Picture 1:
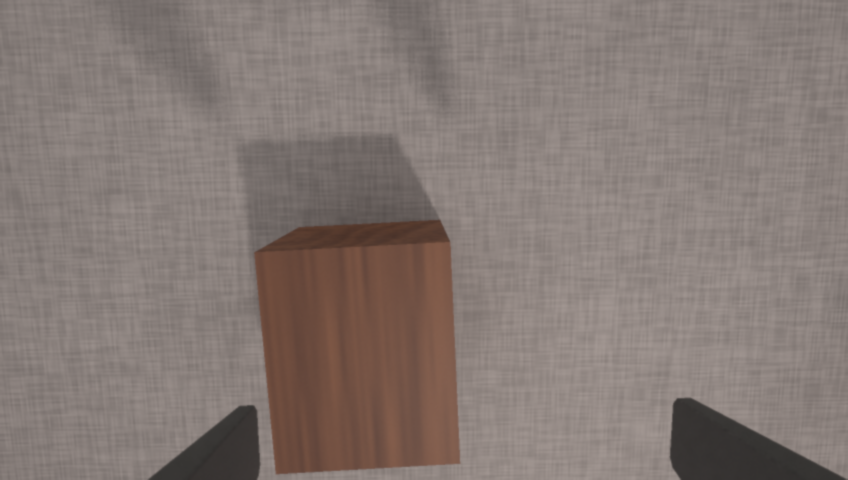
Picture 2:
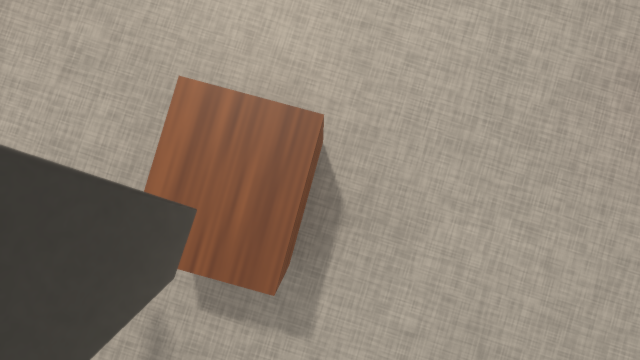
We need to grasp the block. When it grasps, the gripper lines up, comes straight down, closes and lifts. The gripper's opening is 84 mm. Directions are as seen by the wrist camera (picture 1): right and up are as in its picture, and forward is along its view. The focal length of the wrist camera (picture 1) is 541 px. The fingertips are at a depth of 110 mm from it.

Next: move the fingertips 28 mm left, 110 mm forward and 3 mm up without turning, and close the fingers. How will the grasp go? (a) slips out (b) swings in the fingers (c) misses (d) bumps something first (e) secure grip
e
